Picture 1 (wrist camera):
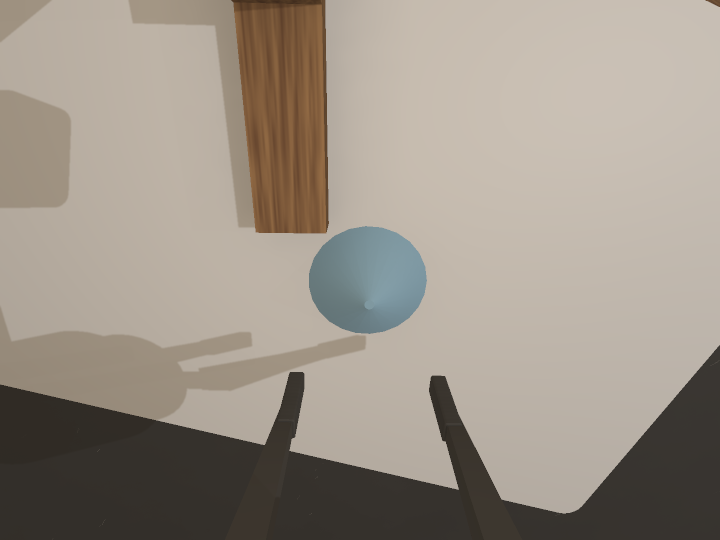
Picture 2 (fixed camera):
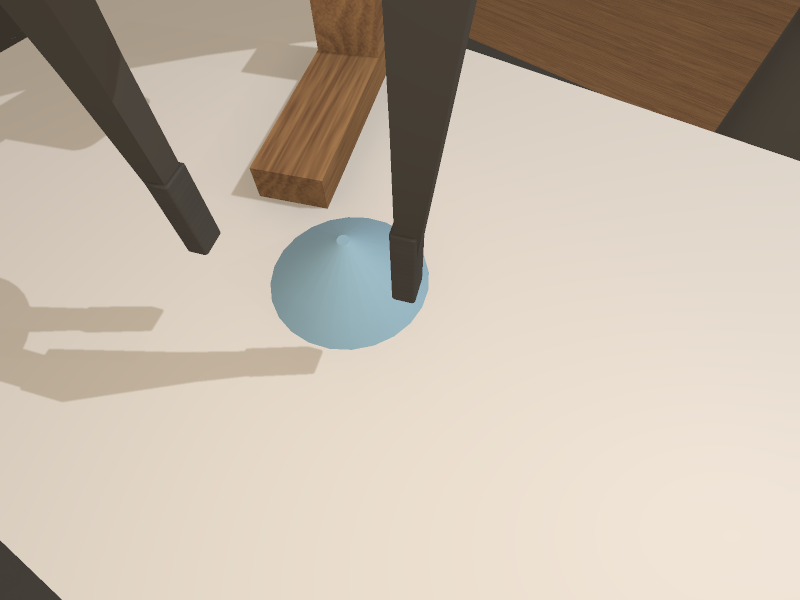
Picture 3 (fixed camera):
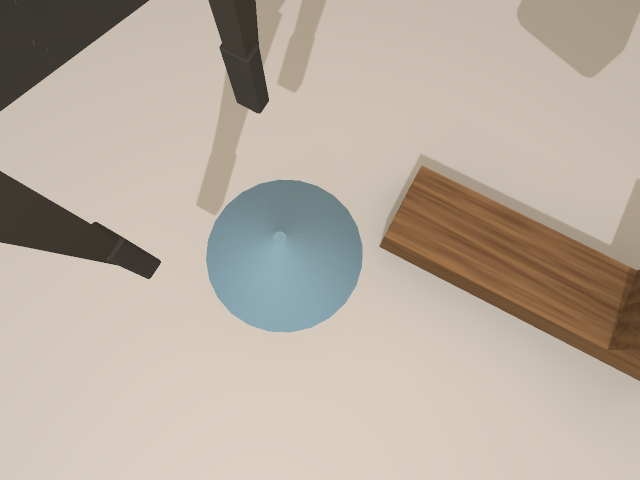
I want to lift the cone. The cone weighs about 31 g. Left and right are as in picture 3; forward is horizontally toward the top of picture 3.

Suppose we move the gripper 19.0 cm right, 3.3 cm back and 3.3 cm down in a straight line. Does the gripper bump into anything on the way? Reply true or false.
true
